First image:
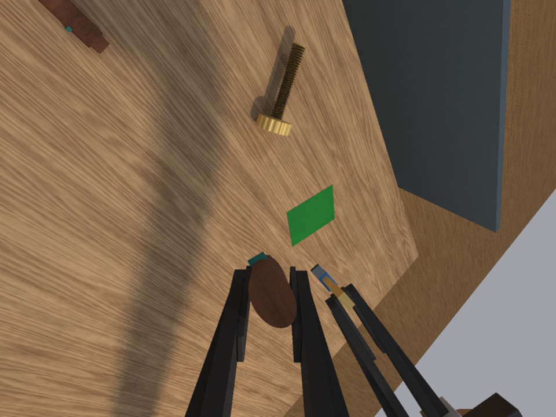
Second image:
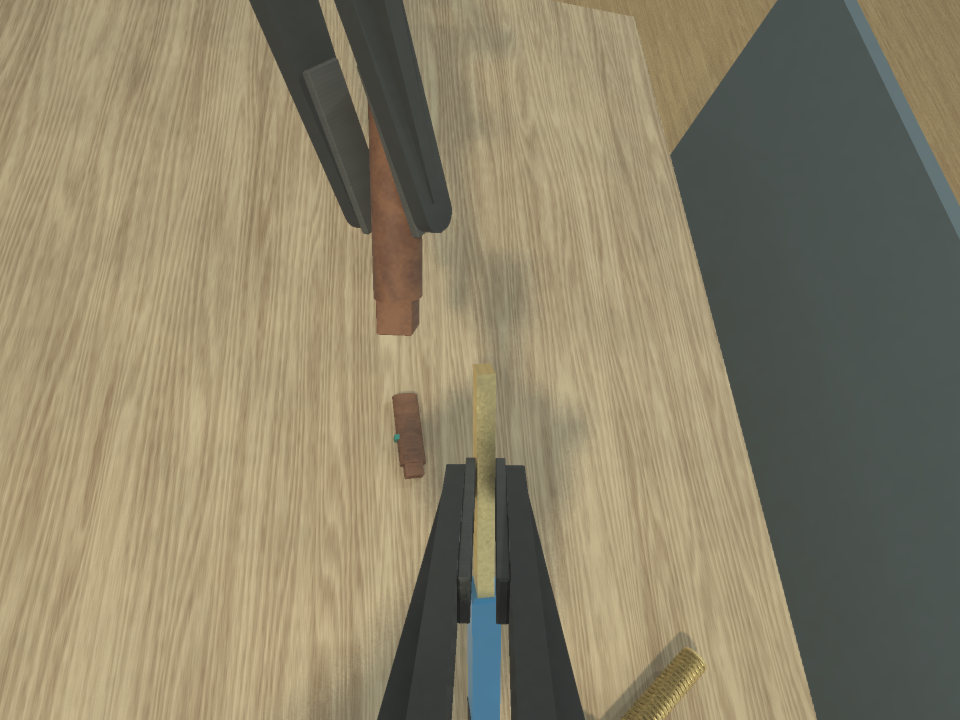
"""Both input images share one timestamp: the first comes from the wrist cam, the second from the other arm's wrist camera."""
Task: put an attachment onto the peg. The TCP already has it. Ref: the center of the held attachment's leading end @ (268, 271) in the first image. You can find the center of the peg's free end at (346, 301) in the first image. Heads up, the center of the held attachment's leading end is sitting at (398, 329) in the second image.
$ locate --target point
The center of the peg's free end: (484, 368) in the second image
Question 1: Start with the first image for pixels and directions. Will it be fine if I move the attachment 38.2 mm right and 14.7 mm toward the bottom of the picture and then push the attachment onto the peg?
Not yet. Twist the attachment 11° counterclockwise, as seen from its tail end. Then make that move, and push it straight on.
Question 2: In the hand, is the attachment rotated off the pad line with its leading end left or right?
left
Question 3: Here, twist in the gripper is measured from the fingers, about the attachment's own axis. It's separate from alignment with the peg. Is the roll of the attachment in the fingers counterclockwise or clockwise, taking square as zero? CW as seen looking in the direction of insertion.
counterclockwise
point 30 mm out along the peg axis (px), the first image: (361, 316)
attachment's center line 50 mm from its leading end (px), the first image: (271, 290)
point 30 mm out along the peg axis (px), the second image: (484, 234)
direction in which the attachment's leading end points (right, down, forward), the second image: [-0.02, 0.95, 0.30]
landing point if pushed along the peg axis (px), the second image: (399, 333)
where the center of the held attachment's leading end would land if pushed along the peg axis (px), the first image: (268, 271)
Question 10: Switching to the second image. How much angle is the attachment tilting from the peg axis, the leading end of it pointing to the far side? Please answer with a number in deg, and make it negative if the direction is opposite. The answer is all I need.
1
